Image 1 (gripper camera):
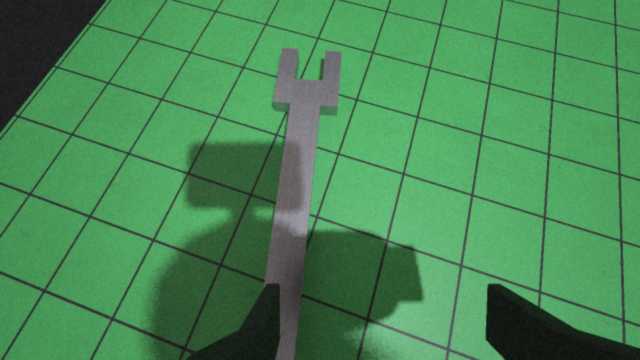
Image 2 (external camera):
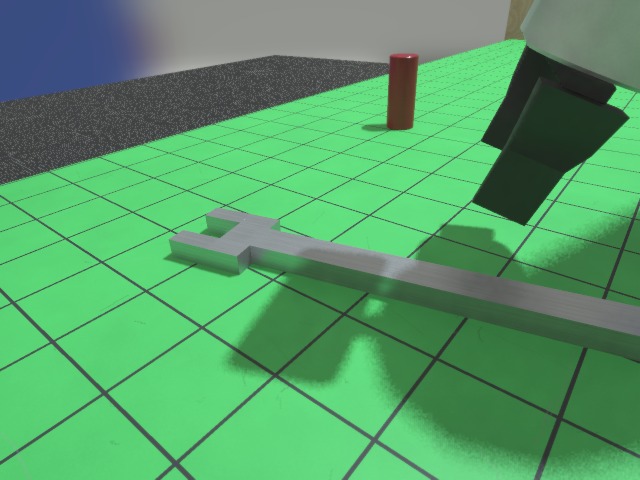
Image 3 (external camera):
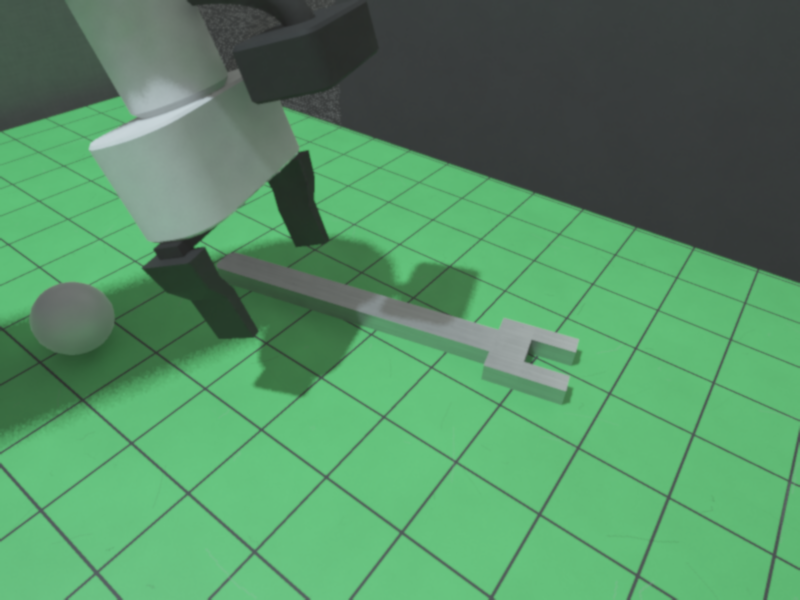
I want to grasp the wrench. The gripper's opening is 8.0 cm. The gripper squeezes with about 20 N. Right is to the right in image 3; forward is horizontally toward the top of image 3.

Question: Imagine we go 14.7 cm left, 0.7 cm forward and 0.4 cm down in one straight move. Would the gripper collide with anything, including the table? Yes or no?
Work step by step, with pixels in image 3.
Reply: Path of the gripper's tip: [279, 284] to [19, 277]
Height above the table: 4.8 cm to 4.4 cm
Nothing is in the way.
Answer: No
